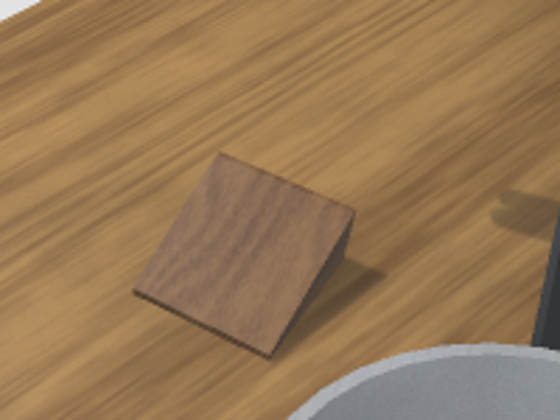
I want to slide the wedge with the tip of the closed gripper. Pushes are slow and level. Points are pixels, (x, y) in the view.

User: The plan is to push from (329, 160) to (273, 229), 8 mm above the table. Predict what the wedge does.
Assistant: It slides along with almost no turn.
